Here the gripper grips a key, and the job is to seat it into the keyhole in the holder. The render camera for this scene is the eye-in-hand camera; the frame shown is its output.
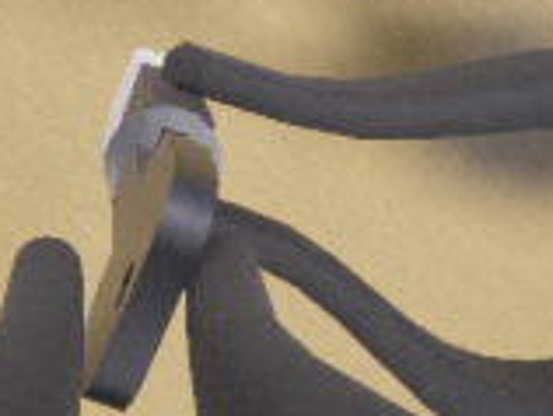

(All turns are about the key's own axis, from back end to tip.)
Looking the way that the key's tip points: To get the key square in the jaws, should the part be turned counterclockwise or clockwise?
Counterclockwise

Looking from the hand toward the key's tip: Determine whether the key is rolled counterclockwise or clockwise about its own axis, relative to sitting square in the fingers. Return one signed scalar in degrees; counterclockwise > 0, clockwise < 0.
-22

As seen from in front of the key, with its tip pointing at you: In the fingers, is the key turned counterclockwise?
Yes
